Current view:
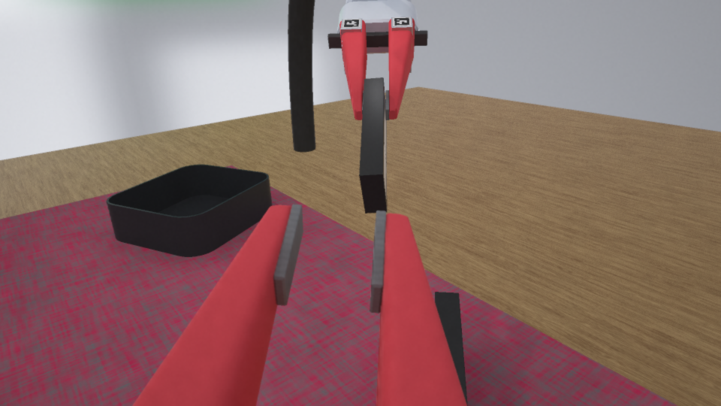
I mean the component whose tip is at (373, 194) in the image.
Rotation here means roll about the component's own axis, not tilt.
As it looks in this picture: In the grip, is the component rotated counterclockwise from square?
Yes
